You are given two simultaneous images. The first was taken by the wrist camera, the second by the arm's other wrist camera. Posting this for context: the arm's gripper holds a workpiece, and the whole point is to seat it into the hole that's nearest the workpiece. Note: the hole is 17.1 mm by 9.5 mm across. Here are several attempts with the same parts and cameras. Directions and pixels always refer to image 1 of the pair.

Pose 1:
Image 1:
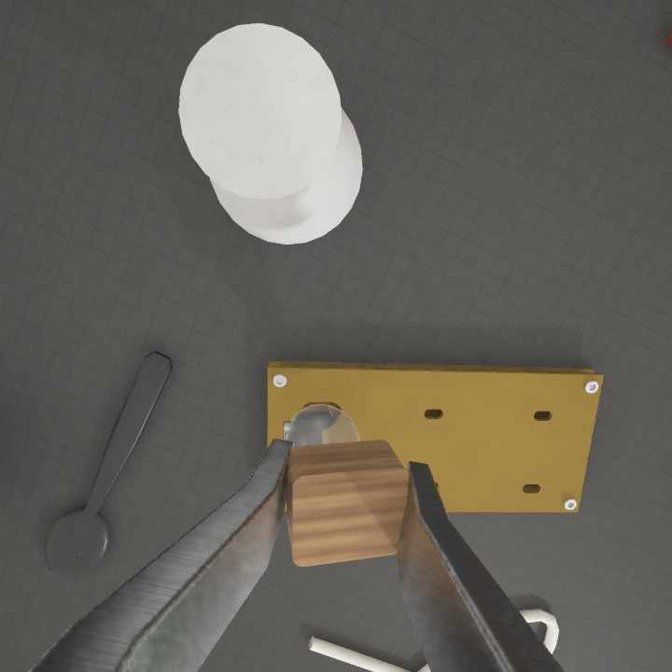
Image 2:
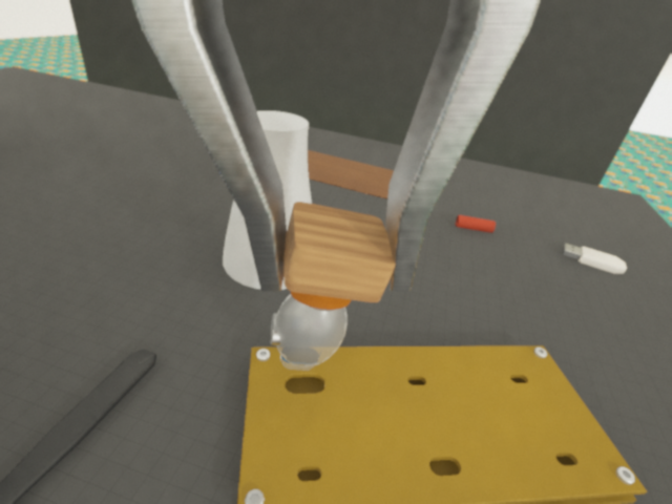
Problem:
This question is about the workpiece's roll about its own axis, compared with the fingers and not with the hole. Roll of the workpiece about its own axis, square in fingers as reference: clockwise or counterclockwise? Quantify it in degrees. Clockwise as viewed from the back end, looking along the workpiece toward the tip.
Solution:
counterclockwise, 7°

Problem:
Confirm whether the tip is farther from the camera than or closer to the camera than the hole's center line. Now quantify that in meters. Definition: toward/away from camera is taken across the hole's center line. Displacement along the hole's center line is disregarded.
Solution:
closer, 0.003 m
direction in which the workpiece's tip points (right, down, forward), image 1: [-0.21, -0.25, 0.94]

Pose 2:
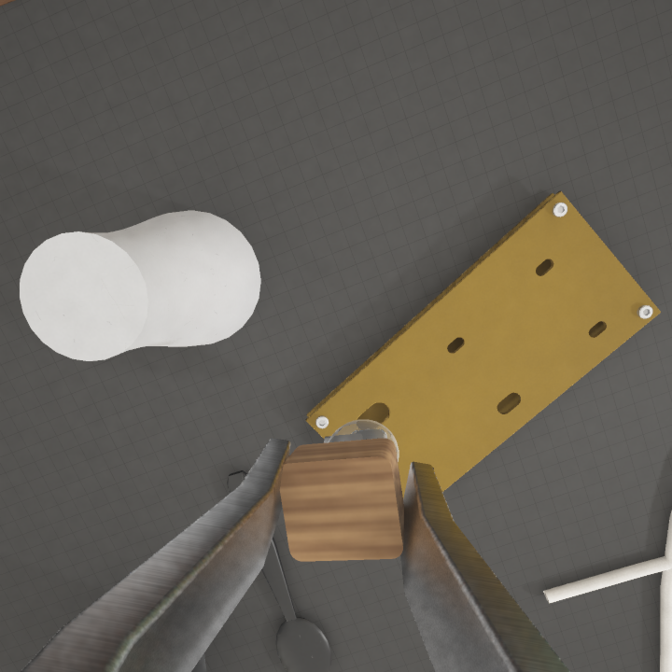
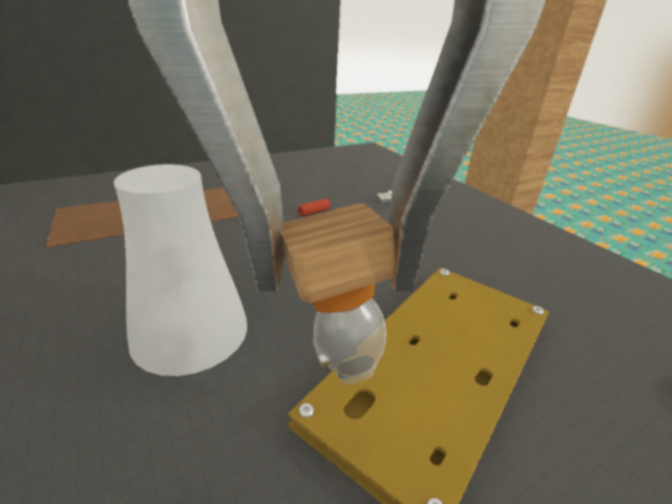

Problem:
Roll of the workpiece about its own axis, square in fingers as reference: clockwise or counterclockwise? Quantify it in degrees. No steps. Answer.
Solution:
counterclockwise, 18°

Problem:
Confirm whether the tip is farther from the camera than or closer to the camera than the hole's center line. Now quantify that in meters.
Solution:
farther, 0.001 m
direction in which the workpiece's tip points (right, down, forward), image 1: [0.20, -0.09, 0.98]

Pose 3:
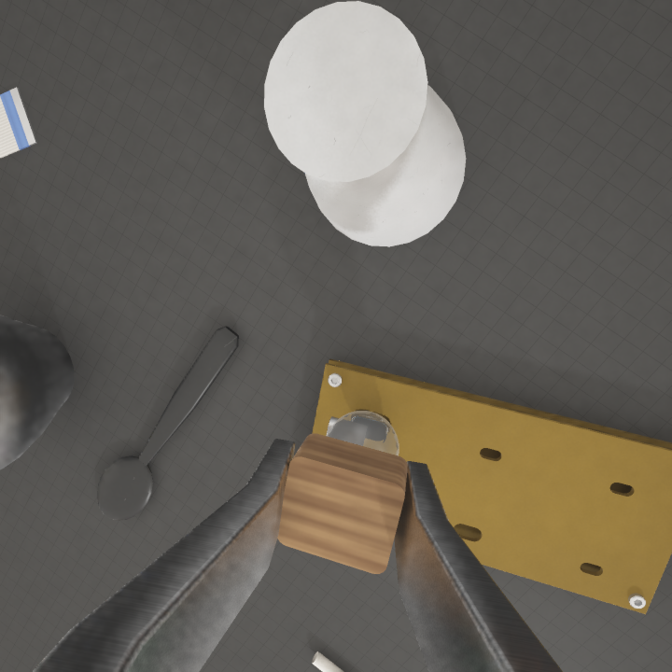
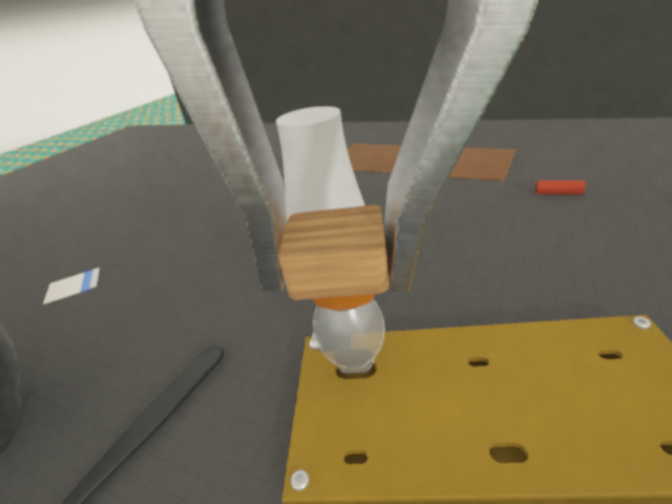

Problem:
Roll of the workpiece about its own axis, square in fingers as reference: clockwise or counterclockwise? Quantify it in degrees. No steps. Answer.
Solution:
clockwise, 3°

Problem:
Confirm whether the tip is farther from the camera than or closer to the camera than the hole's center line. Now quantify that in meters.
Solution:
0.000 m
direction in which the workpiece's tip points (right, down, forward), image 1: [0.20, -0.19, 0.96]

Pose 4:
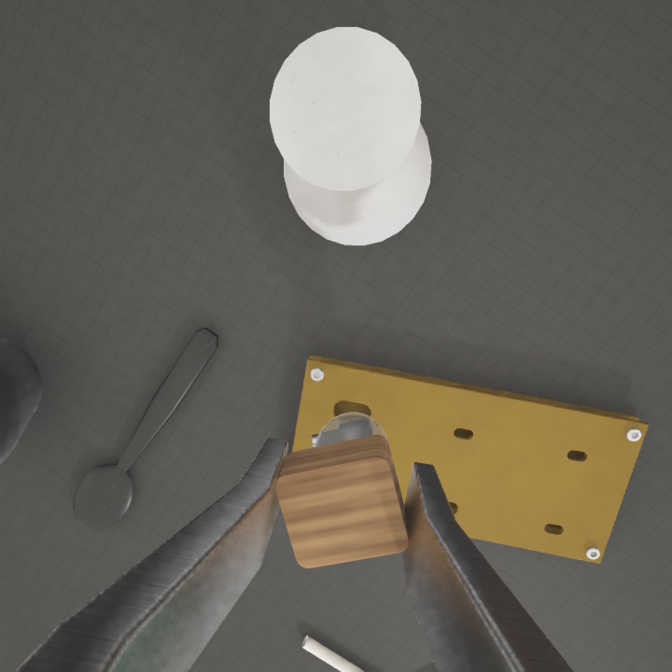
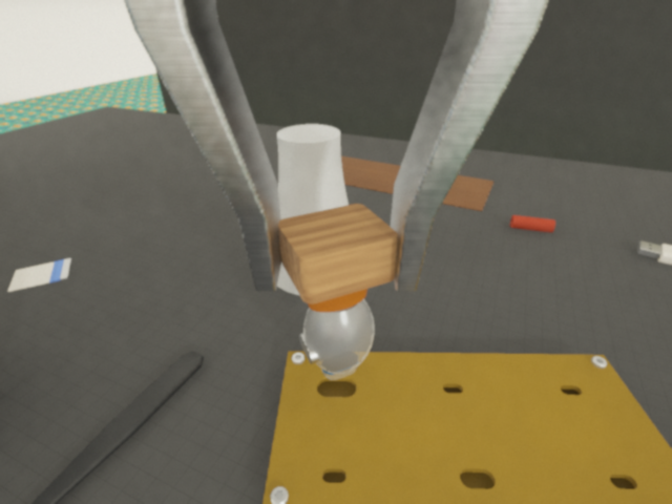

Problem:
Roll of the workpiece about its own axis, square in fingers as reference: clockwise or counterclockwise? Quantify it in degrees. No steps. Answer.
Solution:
counterclockwise, 23°

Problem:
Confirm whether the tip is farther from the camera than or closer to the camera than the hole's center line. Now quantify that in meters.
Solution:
farther, 0.001 m
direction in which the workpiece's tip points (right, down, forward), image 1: [0.09, -0.17, 0.98]

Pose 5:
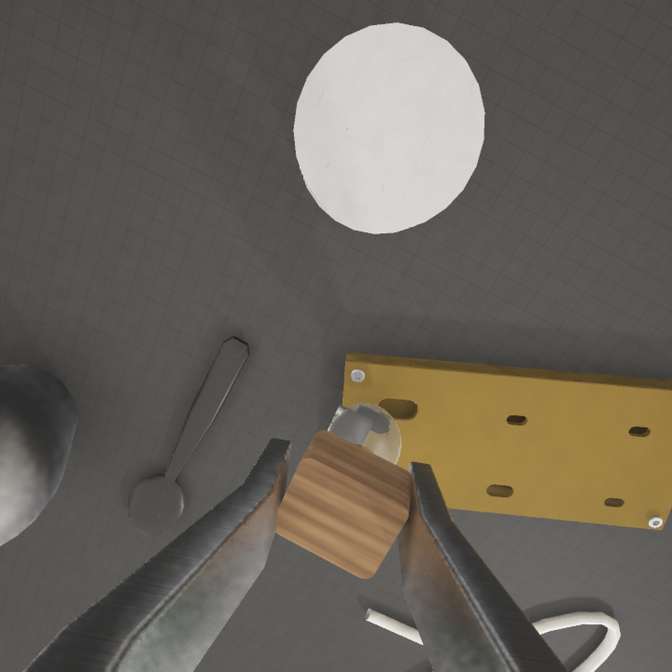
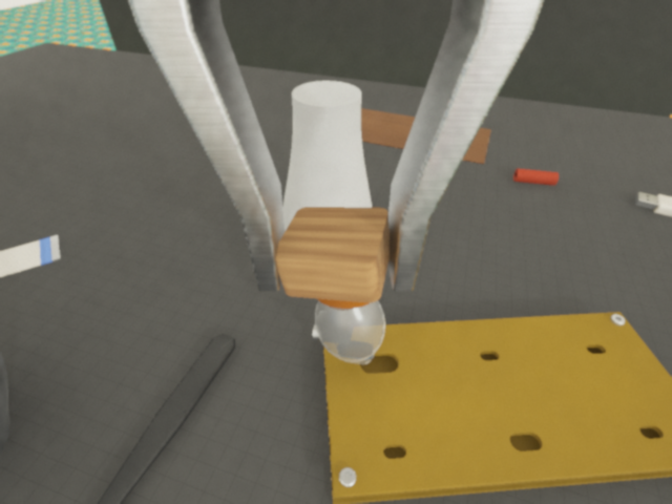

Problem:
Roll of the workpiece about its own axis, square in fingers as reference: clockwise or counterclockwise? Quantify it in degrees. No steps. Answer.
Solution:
clockwise, 15°

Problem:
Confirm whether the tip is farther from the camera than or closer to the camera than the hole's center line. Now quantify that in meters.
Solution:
closer, 0.001 m
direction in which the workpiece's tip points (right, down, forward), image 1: [0.23, -0.28, 0.93]

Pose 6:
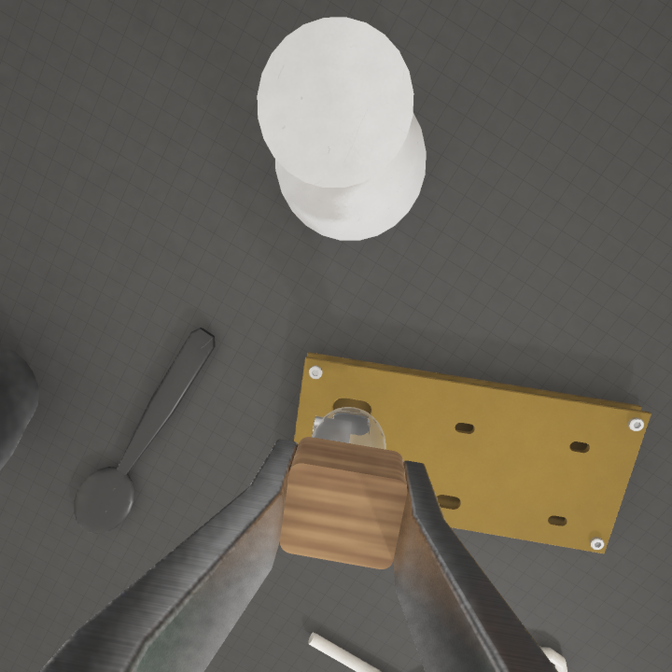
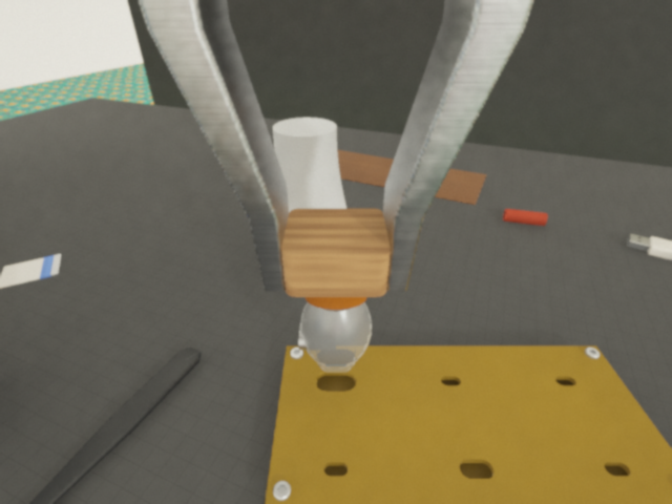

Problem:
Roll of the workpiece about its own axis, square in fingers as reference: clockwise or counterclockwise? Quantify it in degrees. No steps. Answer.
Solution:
0°

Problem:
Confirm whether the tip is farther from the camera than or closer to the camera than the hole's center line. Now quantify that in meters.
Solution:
0.000 m
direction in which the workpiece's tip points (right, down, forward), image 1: [0.07, -0.23, 0.97]
